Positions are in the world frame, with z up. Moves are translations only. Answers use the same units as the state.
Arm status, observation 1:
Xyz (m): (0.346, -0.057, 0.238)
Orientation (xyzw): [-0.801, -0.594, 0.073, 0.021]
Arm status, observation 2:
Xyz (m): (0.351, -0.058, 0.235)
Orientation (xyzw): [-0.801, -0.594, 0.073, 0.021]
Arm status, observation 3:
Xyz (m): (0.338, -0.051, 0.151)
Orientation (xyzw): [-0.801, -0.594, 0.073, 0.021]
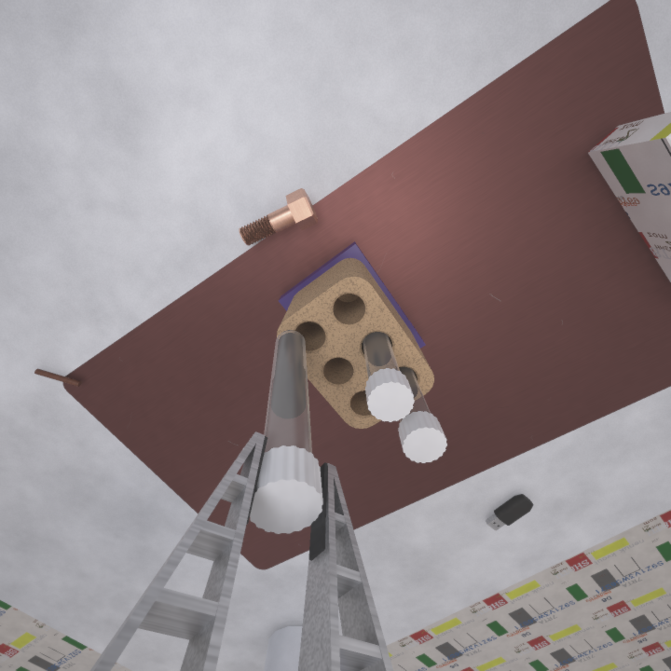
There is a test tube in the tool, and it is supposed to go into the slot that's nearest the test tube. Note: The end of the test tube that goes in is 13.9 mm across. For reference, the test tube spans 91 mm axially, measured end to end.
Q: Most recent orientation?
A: [-0.801, -0.594, 0.073, 0.021]
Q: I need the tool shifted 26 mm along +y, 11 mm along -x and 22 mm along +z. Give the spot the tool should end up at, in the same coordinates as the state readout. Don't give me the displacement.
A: (0.327, -0.025, 0.173)
